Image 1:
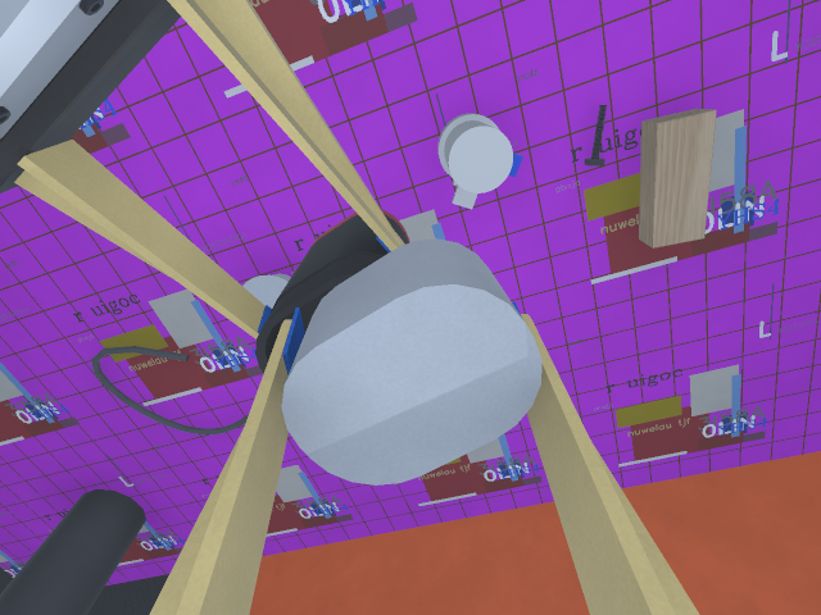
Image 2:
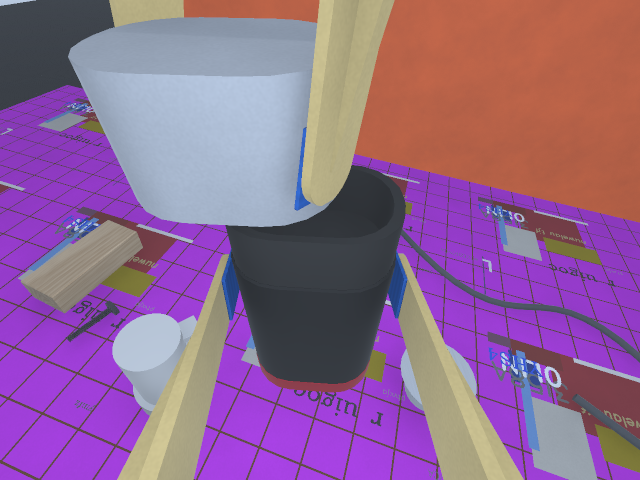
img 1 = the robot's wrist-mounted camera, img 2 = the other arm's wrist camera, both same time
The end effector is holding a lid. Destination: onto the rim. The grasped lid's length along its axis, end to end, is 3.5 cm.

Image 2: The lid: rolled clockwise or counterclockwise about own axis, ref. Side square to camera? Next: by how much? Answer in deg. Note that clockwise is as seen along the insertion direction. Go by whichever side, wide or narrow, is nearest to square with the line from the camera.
clockwise, 19°
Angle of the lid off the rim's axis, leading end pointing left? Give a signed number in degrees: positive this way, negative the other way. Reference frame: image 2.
0
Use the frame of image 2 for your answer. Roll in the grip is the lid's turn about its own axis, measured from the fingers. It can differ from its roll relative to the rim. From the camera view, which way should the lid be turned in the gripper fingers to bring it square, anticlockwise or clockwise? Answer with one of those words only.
clockwise
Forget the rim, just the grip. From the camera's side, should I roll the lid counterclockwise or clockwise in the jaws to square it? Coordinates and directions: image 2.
clockwise
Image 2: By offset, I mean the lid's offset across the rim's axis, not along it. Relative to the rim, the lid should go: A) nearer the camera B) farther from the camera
A
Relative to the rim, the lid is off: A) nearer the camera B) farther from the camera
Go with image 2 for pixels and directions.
B
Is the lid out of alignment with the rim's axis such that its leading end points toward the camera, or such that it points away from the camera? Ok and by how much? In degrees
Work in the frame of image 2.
0°
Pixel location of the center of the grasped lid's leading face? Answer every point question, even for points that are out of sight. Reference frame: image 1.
[405, 324]
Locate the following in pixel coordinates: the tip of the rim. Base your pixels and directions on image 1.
[337, 344]
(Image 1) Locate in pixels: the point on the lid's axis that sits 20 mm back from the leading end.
[408, 360]
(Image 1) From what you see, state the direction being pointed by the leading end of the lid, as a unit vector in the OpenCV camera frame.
[-0.03, -0.40, 0.92]
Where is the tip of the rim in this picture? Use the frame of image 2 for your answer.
[313, 197]
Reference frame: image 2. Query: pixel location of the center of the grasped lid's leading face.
[241, 177]
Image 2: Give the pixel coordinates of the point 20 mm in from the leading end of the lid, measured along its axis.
[228, 108]
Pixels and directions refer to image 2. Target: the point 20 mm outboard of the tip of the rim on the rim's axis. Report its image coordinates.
[313, 130]
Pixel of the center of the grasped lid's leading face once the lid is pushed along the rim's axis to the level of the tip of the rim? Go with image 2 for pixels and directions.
[242, 184]
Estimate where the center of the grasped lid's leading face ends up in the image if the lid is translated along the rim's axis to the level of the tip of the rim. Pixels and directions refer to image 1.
[405, 320]
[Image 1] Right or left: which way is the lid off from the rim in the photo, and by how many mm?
Right, 19 mm
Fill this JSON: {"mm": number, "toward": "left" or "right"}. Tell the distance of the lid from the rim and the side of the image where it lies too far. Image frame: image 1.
{"mm": 19, "toward": "right"}
